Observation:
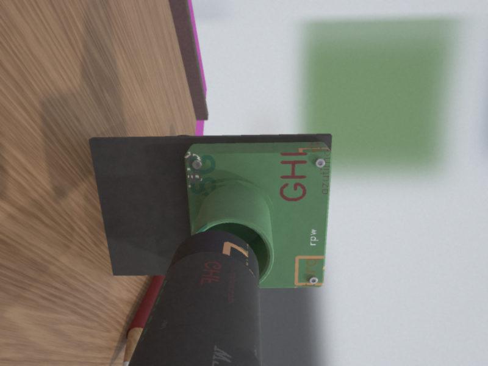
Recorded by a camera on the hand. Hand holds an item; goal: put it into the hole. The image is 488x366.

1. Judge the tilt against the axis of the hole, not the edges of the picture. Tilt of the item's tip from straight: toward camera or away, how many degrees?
Away, 2°
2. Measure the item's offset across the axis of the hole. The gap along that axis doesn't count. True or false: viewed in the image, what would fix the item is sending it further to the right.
True
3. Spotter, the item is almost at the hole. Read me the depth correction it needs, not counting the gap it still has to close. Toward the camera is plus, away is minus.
-9.8 mm
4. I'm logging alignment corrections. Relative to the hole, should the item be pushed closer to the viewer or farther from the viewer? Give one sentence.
It should be pushed farther from the viewer.
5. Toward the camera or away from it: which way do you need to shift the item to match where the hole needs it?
Away
